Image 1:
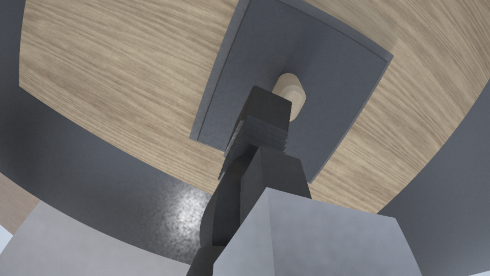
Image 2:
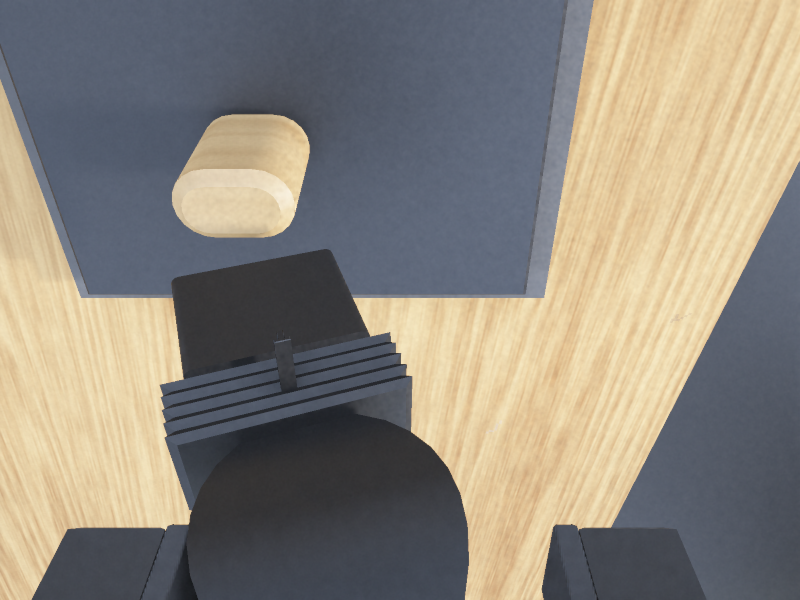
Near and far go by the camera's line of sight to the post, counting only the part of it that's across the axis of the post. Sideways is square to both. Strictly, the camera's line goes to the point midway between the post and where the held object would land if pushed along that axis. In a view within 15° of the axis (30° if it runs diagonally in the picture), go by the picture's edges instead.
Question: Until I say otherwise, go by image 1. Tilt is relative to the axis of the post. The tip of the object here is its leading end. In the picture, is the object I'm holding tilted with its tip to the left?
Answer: No
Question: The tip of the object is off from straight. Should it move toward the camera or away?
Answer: away
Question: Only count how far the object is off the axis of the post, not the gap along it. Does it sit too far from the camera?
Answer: No.
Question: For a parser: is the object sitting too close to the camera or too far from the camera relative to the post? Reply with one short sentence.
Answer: It is too close to the camera.
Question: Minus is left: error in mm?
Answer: -12.1 mm
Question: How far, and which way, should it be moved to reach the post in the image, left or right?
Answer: 12.1 mm right
